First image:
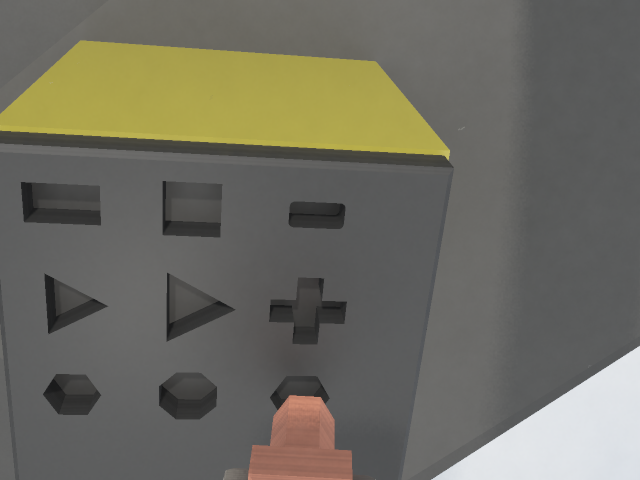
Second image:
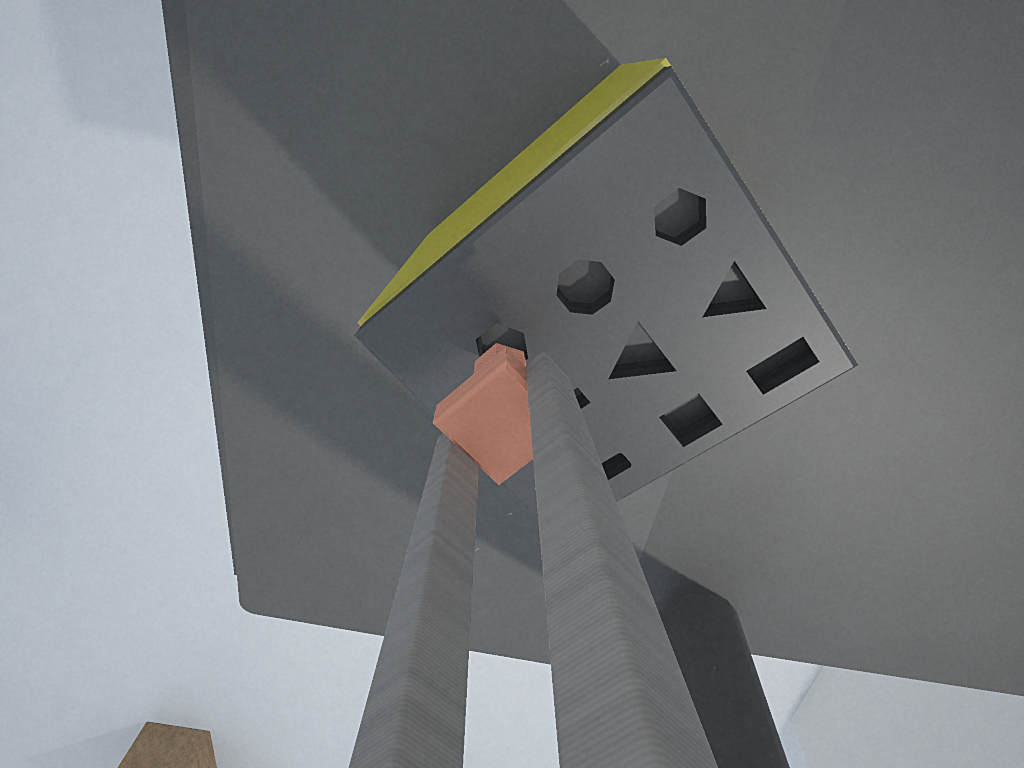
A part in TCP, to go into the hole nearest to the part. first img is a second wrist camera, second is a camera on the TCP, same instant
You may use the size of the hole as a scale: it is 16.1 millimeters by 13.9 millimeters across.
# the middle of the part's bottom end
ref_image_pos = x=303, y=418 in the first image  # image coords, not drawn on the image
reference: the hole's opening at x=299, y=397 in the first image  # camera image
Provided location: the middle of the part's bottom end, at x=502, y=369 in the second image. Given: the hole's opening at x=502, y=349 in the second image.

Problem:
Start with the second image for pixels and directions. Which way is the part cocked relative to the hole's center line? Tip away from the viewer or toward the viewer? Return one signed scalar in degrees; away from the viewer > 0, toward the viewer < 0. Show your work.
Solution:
If it were straight, the part would be seen about 27° from end-on
It's seen about 22° from end-on
Its tail end leans 27 - 22 = 5° toward the viewer, so its tip points away from the viewer
Answer: 5

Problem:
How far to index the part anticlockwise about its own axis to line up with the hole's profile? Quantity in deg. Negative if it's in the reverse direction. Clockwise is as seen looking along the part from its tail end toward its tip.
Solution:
-2

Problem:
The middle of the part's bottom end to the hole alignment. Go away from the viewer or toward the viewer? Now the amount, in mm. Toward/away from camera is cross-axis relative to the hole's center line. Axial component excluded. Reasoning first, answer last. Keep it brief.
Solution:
The second image: tip at x=502, y=369, hole at x=502, y=349
The first image: tip at x=303, y=418, hole at x=299, y=397
Let g be the gap along the axis, d the offset away from the second image's camera, and s the offset to the right in the second image
s ≈ 1.1 mm
In the second image it looks 5.4 mm out along the axis: 0.42 g + 0.91 d - 0.01 s = 5.4
In the first image it looks 5.1 mm out along the axis: 0.6 g - 0.4 d - 0.7 s = 5.1
Solving: g = 10.5 mm, d = 1.1 mm
Answer: toward, 1.1 mm

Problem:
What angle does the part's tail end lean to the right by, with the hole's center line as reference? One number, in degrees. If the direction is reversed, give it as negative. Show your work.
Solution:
Tip at x=502, y=369
30 mm back along its center line: x=502, y=419
If it were straight, that would be at x=491, y=428
The difference has a component of 9.3 px to the right
At about 4.45 px/mm, that's 9.3 / 4.45 = 2.1 mm
Its tail end leans asin(2.1 / 30) = 4° that way, so its tip points to the left
Answer: 4

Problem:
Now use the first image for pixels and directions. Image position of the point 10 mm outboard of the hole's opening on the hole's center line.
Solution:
x=302, y=421

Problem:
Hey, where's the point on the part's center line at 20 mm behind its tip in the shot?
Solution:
x=300, y=472

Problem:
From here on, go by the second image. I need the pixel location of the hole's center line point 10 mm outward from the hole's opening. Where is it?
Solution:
x=499, y=364

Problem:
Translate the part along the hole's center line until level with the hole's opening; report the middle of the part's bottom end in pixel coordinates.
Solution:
x=505, y=353

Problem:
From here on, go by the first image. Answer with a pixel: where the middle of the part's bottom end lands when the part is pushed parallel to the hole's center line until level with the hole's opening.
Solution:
x=300, y=393

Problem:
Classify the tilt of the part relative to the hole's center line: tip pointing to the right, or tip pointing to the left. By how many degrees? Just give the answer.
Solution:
right, 7 degrees

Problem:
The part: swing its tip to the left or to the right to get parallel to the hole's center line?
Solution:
left
